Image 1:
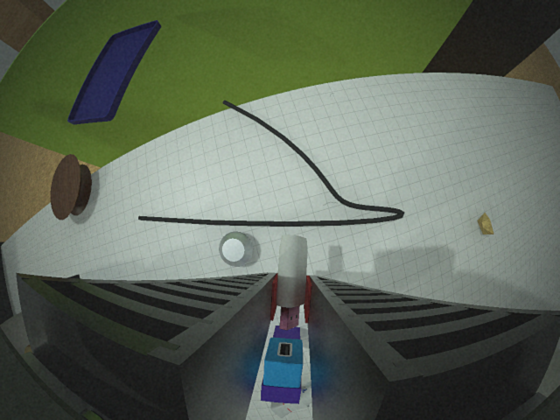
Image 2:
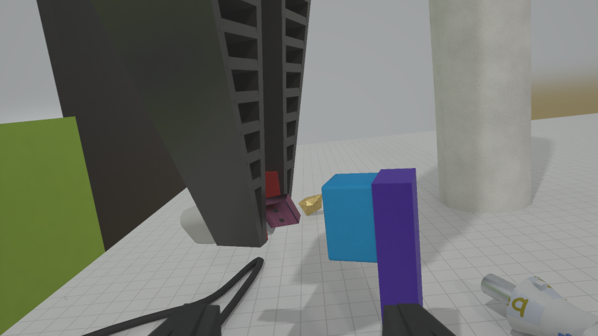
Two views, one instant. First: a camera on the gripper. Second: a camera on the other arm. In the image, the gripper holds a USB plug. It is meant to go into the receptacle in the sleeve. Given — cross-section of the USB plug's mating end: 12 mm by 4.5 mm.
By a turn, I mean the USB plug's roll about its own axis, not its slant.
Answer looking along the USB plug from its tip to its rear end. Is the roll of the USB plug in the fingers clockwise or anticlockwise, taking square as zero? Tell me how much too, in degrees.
28° anticlockwise
